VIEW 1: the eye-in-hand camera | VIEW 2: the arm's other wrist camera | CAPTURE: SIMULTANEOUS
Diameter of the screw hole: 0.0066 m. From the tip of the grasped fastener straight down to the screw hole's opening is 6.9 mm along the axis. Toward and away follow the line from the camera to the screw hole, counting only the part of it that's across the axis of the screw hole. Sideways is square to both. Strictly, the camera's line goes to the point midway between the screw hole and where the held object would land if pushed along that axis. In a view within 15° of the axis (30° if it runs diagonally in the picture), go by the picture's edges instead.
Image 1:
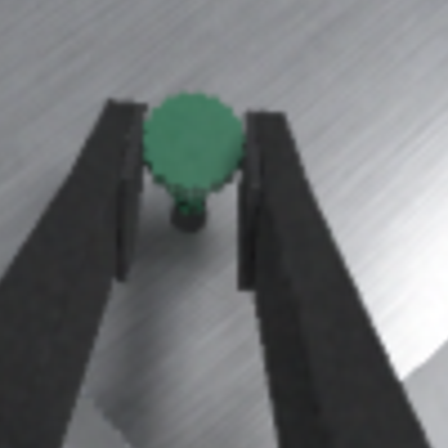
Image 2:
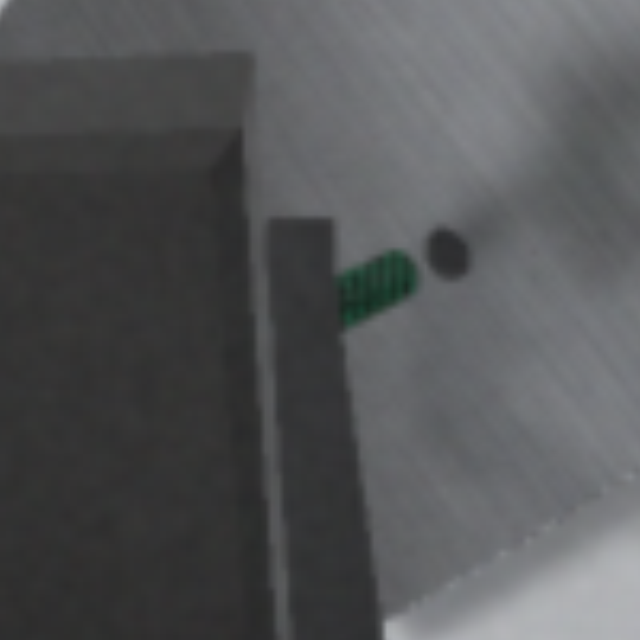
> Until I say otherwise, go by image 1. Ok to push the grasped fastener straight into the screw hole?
No. Move the grasped fastener 1 mm toward the bottom of the picture. Then push it straight in.
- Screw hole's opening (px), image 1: (188, 215)
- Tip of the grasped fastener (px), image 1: (189, 198)
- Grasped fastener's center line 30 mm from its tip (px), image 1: (193, 141)
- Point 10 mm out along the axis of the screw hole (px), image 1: (188, 201)
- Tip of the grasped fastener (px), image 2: (401, 273)
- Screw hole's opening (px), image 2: (447, 254)
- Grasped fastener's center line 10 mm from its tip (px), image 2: (342, 302)
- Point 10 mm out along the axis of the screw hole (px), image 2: (394, 285)
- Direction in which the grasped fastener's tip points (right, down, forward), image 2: [0.67, -0.15, 0.72]
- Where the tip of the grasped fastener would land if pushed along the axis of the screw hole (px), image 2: (437, 252)
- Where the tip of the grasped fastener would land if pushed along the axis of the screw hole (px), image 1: (189, 207)
